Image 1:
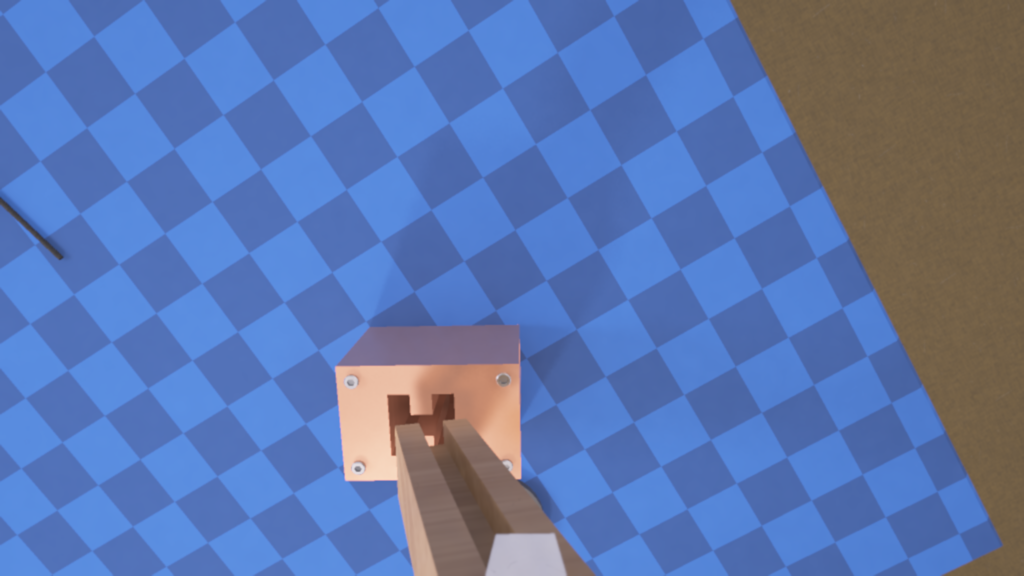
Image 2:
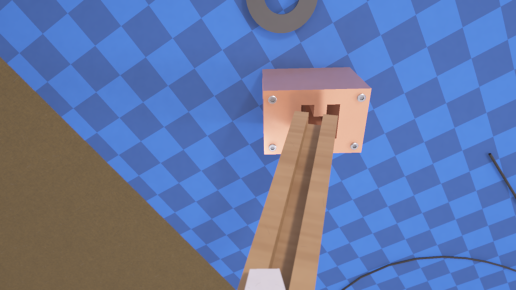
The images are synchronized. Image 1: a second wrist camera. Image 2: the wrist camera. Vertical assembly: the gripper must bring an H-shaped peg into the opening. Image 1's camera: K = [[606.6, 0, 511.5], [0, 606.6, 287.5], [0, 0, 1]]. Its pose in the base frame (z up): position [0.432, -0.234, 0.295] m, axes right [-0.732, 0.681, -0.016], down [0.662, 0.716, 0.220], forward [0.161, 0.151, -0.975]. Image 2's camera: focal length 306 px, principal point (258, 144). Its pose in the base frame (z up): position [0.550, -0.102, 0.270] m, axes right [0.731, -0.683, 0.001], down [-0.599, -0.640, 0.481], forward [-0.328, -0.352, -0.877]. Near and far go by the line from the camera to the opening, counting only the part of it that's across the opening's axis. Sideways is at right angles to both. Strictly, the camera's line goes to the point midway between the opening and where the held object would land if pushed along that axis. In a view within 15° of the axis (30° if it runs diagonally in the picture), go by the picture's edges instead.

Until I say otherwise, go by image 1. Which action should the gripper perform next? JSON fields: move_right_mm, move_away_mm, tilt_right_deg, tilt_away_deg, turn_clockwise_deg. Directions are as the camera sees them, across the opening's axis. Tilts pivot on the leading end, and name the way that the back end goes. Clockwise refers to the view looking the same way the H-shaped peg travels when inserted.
{"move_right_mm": -6.8, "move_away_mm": -1.0, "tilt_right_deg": -11, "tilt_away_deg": 16, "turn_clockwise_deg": 0}
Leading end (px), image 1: (432, 457)
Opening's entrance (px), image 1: (422, 425)
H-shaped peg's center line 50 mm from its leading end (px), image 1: (457, 512)
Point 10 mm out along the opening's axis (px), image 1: (417, 438)
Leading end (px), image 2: (314, 130)
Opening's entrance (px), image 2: (319, 122)
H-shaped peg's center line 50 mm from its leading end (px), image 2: (300, 195)
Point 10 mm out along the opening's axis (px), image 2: (322, 129)
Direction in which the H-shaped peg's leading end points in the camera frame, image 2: [0.27, -0.63, 0.73]
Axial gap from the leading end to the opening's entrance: 17.7 mm
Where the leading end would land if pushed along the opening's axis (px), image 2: (309, 117)
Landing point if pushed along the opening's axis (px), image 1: (439, 433)
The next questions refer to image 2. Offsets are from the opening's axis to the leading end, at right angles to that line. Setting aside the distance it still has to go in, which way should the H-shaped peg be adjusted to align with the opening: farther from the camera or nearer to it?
Farther
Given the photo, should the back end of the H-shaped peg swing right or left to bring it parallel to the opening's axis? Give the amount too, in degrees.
Right, 19°
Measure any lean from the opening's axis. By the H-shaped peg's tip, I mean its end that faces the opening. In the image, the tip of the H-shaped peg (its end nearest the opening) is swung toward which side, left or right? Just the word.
right
